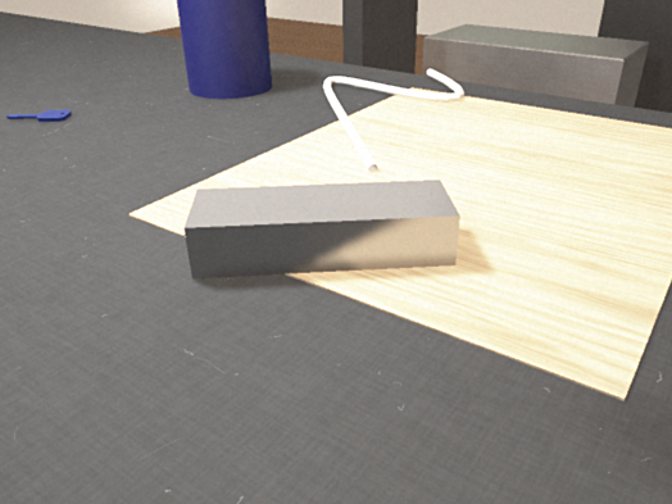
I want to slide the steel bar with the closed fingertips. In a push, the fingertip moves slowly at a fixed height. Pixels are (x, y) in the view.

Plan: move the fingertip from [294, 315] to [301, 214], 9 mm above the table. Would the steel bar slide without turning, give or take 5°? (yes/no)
no
